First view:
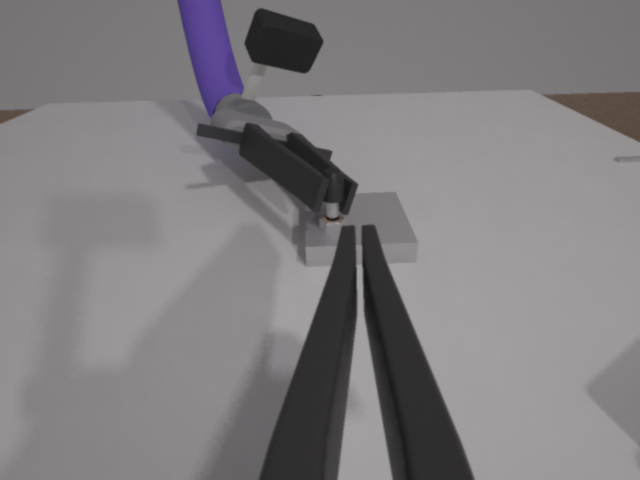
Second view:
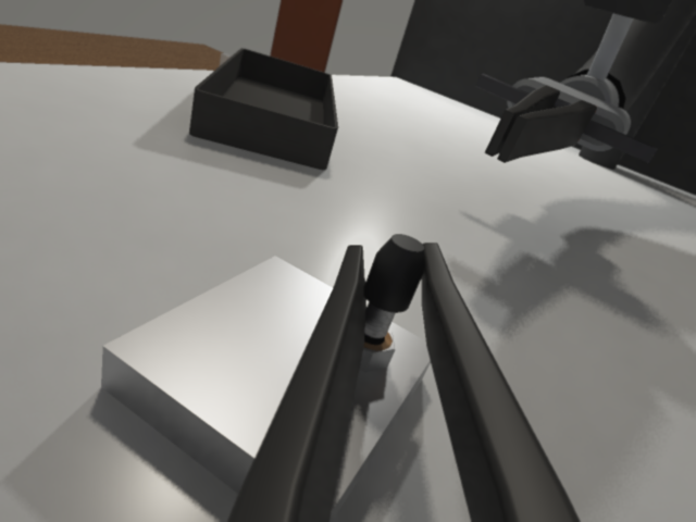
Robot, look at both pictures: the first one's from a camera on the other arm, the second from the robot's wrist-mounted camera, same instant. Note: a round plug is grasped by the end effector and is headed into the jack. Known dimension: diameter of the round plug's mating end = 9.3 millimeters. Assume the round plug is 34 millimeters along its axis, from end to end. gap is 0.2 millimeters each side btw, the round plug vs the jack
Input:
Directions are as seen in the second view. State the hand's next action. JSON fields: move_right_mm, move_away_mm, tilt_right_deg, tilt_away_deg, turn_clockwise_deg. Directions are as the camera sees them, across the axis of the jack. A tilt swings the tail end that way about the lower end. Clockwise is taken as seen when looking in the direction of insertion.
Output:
{"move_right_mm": 0.0, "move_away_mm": 0.0, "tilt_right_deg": 0, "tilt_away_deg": -1, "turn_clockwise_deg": 0}

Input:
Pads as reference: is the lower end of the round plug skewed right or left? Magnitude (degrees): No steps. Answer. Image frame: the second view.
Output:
Left, 20°
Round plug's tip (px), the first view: (332,216)
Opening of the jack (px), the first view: (332,218)
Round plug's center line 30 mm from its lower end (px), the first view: (332,176)
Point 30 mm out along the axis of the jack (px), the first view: (332,178)
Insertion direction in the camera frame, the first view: [0.03, 0.85, 0.52]
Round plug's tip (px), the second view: (372,331)
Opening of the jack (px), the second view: (371,335)
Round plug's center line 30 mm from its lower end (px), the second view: (403,254)
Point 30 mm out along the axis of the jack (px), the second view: (401,259)
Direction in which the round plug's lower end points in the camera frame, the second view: [-0.28, 0.84, 0.47]
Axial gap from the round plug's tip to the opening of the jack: 1.5 mm
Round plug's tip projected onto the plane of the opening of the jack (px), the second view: (371,335)
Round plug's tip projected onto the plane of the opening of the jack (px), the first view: (332,218)
